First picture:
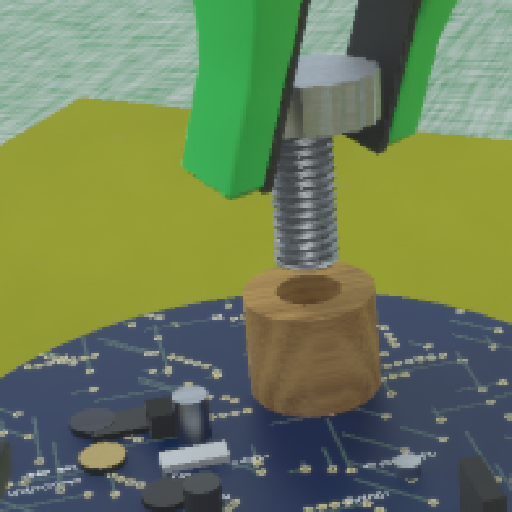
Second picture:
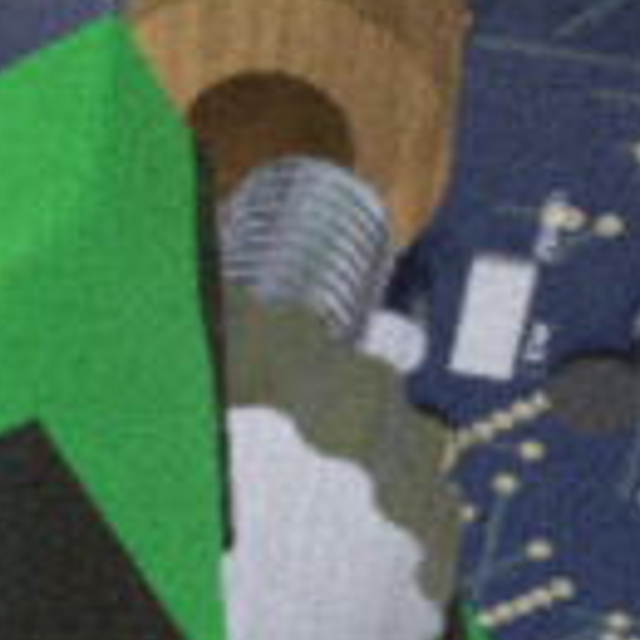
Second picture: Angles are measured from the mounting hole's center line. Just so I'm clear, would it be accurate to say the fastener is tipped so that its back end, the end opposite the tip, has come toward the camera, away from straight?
Yes
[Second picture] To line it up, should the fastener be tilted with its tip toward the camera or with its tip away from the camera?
Tilt it 3° with its tip toward the camera.
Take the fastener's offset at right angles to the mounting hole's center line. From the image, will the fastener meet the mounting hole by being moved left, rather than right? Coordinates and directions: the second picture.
Yes
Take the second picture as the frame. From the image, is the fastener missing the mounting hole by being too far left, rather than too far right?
No
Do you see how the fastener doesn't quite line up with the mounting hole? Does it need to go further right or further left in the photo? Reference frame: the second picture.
It needs to go further left.
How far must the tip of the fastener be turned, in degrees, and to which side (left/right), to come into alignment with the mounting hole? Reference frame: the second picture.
6 degrees, left
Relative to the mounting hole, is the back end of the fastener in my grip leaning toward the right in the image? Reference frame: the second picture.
No
